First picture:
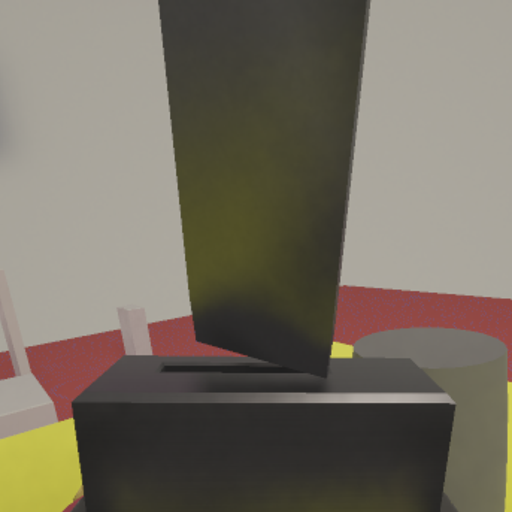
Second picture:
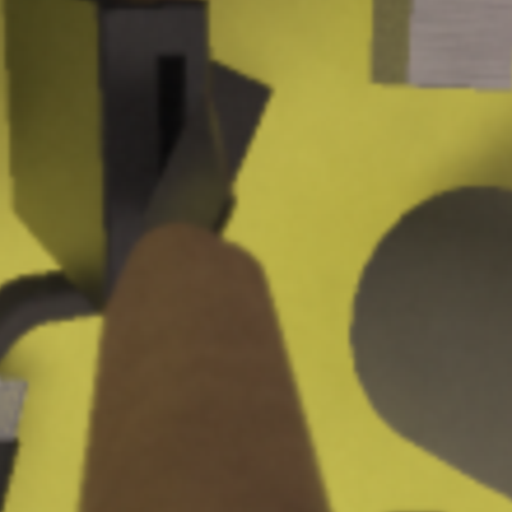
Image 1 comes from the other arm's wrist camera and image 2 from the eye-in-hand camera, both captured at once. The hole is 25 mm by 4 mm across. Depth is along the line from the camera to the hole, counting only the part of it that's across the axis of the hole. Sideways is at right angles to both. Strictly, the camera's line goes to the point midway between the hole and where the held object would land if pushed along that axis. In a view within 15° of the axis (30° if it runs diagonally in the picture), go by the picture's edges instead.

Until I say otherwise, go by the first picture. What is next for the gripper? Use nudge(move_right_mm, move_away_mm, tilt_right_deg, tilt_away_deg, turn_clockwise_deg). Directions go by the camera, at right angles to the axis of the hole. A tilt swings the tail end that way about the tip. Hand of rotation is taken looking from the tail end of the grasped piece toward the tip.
nudge(-2.0, 0.3, 1, 17, -26)

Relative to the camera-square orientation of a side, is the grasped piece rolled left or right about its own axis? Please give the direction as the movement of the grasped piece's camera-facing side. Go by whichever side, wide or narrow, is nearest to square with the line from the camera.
Left

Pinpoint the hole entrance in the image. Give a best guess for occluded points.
[245, 367]

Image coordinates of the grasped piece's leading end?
[258, 358]

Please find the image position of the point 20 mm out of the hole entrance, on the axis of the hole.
[244, 230]

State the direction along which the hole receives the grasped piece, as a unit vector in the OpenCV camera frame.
[-0.03, 0.96, 0.29]

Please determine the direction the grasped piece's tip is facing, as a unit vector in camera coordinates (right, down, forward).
[-0.05, 0.83, 0.55]

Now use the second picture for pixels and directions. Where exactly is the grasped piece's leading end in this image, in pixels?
[174, 152]

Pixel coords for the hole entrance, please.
[173, 137]

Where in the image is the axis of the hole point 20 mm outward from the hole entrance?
[216, 162]

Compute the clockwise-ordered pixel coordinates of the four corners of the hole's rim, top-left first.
[158, 57], [183, 55], [187, 216], [162, 218]

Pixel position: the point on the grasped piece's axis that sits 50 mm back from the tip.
[180, 240]

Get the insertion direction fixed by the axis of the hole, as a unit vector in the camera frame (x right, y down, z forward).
[-0.37, -0.13, 0.92]

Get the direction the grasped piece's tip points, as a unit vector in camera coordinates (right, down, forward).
[-0.09, -0.15, 0.99]

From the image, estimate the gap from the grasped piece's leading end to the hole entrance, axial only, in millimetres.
2 mm

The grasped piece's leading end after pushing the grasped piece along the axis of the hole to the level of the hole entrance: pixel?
[171, 150]

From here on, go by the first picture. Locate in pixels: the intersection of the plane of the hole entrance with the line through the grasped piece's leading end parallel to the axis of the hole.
[258, 368]

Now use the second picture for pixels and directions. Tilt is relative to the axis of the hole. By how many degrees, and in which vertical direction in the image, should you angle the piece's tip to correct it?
9° down

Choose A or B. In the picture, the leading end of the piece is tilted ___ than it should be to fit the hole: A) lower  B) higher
B
